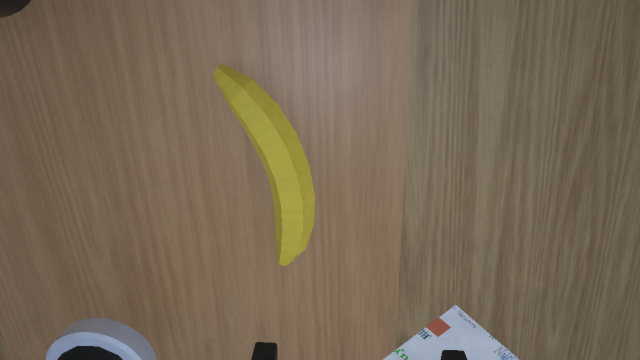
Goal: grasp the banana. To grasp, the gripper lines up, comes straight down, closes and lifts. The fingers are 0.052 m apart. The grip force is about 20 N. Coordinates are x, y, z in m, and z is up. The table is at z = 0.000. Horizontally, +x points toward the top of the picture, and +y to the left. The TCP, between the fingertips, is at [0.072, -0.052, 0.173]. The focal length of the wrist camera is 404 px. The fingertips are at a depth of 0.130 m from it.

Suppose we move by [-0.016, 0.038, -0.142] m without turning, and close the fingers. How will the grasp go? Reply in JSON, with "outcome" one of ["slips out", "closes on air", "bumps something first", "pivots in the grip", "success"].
{"outcome": "closes on air"}

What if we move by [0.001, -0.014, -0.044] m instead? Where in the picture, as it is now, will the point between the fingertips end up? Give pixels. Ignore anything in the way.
[387, 274]

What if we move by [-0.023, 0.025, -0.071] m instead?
[300, 281]

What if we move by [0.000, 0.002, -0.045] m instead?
[347, 273]

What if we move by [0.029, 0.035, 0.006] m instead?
[239, 290]

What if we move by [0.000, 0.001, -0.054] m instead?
[350, 261]
